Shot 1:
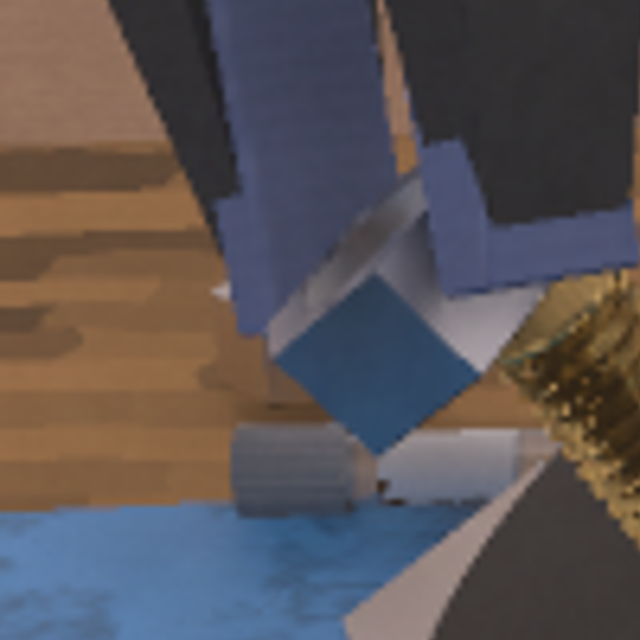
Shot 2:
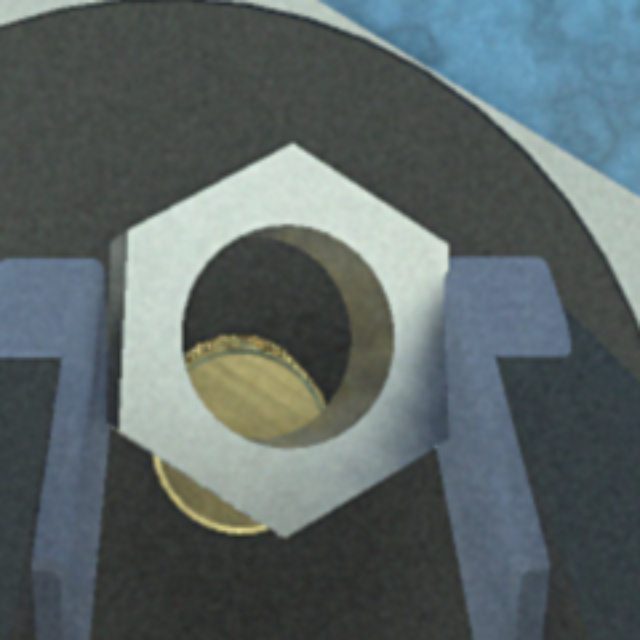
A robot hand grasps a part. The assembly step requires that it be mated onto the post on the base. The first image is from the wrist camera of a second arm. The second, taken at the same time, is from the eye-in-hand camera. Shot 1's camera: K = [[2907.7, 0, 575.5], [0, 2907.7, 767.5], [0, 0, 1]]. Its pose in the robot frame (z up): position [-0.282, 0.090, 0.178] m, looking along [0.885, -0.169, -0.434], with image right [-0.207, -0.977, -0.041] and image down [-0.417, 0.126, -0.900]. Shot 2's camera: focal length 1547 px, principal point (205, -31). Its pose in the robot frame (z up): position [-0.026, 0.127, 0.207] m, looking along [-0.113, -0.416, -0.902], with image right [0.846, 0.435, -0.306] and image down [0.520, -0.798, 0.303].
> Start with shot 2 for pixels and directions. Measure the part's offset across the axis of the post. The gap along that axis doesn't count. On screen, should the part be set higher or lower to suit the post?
lower
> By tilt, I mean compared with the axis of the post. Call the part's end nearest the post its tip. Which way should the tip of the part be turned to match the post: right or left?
Right
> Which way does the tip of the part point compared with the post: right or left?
Left
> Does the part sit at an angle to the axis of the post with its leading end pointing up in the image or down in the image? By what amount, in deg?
2 degrees down
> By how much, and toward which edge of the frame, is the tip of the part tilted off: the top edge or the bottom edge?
2° toward the bottom edge
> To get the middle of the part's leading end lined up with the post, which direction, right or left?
Left
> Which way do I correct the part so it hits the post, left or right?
left
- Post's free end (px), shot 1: (547, 303)
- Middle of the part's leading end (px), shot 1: (468, 344)
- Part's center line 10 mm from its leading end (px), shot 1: (391, 270)
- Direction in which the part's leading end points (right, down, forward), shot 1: [0.70, 0.64, 0.33]
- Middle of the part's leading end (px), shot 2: (255, 336)
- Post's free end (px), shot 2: (241, 440)
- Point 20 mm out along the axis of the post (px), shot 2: (244, 468)
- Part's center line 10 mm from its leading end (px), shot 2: (279, 335)
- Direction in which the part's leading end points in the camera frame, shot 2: [-0.16, 0.23, 0.96]
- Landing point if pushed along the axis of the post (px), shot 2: (254, 334)
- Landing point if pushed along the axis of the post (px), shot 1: (487, 368)
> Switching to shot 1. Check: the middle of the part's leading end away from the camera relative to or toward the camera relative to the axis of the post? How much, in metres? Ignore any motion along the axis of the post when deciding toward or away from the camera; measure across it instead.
0.0034 m toward
